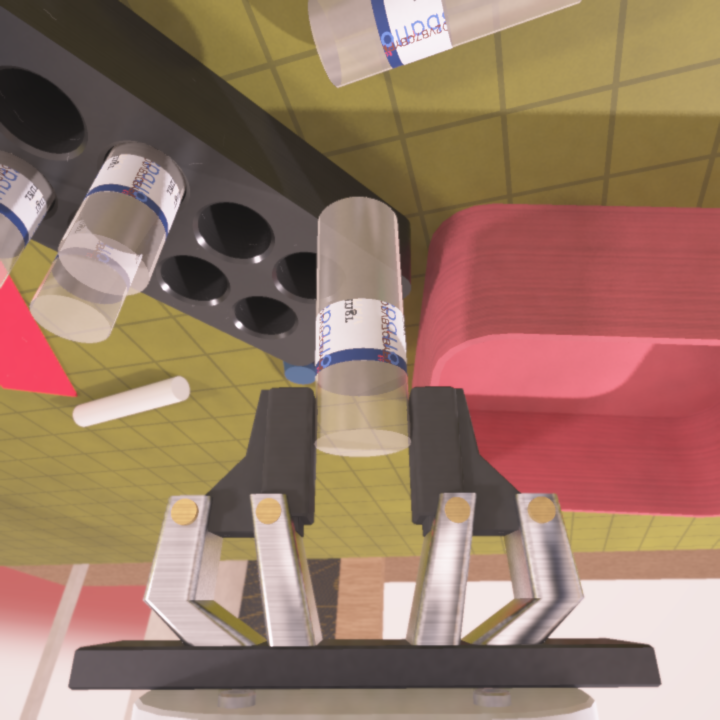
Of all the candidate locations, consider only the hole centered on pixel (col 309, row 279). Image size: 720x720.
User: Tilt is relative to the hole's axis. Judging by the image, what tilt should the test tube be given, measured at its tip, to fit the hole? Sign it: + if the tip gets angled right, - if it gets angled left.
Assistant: 6°
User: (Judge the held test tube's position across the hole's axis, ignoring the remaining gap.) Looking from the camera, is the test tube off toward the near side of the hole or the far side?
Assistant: Near side
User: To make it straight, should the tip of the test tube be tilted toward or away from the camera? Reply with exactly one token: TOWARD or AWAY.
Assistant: AWAY
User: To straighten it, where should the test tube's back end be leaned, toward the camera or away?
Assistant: It should be leaned toward the camera.
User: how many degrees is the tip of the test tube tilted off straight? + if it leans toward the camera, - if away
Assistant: +9°
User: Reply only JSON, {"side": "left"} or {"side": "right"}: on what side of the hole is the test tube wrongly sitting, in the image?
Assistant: {"side": "right"}
